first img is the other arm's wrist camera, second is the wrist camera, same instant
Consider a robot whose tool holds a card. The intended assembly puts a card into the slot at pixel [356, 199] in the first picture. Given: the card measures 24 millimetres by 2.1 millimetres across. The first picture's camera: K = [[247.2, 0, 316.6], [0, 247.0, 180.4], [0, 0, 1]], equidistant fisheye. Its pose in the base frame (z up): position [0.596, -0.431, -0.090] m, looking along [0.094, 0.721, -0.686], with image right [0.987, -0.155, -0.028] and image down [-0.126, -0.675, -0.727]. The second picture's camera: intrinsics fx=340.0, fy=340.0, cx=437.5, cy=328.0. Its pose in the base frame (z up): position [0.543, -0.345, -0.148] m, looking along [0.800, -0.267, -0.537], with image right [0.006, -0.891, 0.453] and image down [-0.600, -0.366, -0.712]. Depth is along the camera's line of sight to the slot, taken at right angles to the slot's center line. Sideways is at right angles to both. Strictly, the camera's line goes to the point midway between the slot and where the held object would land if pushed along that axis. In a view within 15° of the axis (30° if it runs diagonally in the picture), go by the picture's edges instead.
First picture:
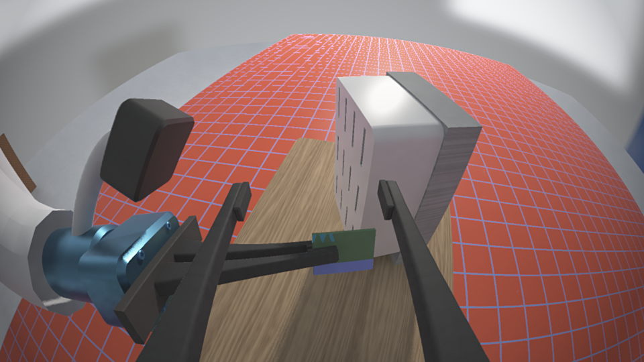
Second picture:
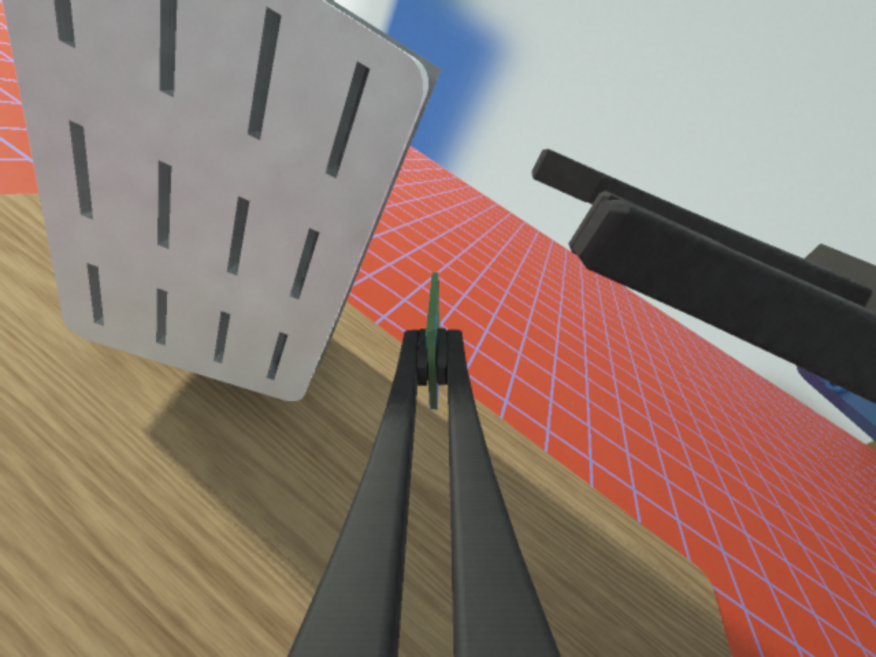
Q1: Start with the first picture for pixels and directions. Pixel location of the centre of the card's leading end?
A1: (373, 249)

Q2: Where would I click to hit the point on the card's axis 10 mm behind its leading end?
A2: (355, 251)

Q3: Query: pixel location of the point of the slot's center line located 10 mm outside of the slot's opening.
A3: (341, 202)

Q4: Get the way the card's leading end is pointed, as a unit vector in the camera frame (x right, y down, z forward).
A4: [0.99, -0.05, 0.10]

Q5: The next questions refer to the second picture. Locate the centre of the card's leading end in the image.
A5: (436, 307)

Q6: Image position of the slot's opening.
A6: (303, 266)

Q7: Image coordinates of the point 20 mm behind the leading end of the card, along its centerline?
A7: (434, 344)

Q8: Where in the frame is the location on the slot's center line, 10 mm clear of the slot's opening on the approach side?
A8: (291, 282)

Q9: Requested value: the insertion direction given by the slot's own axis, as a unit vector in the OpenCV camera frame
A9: [0.01, -0.60, 0.80]

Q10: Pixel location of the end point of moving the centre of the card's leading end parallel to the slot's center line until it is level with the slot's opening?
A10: (436, 304)

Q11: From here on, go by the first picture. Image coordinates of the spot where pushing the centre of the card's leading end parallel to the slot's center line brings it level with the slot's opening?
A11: (377, 248)

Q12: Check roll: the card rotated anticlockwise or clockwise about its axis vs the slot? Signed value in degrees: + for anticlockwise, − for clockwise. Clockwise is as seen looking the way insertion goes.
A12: 28

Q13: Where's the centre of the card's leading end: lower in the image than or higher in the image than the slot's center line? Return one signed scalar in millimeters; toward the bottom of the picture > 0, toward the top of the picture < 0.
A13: 30.0

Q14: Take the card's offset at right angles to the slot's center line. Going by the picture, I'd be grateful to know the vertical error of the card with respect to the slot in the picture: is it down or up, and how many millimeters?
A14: Down, 30.0 mm

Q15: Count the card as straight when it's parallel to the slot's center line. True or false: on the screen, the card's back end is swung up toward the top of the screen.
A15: True

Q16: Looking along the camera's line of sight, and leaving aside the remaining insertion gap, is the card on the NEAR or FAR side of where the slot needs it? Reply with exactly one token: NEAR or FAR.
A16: NEAR

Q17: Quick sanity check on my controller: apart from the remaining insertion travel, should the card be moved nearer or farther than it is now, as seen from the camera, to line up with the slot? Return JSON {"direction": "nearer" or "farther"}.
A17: {"direction": "farther"}

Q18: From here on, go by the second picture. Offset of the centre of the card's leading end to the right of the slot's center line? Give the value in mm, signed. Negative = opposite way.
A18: 41.5

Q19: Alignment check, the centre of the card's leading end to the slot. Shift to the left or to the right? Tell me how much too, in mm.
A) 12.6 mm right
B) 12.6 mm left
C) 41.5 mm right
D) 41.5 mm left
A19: D
